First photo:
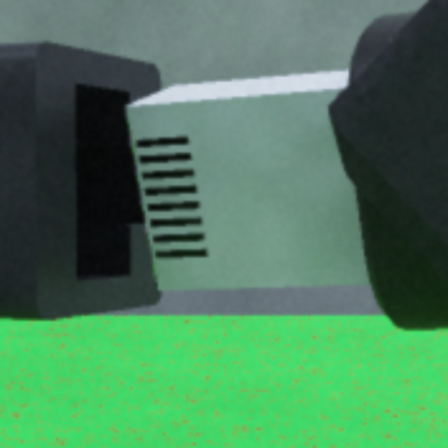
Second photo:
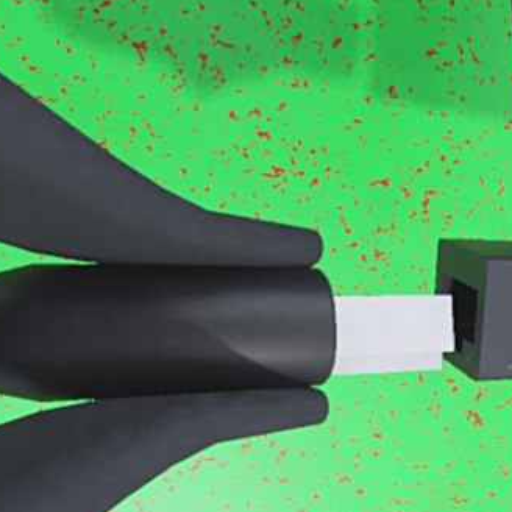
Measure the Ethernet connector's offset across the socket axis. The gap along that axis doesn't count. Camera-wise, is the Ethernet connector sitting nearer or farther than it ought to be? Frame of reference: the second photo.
farther
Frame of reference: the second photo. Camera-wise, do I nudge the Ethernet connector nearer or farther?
nearer
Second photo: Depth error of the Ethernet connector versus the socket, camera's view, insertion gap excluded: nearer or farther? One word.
farther
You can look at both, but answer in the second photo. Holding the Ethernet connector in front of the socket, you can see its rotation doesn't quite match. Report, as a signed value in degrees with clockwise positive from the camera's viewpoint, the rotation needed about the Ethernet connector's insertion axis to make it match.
+15.2 degrees
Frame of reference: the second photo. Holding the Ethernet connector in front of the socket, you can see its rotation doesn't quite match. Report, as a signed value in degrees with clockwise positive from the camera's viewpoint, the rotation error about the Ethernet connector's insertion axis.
-15.2 degrees
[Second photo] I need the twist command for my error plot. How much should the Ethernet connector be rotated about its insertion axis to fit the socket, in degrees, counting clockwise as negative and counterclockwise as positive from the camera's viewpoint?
-15.2°
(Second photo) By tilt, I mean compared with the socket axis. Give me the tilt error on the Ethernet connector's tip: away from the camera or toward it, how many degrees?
Away from the camera, 2.5°
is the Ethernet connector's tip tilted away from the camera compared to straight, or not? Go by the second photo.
yes
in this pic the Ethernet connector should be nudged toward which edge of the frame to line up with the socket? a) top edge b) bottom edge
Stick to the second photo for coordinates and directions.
a
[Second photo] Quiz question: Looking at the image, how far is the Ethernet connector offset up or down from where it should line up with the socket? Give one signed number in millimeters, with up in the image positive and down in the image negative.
-2.2 mm
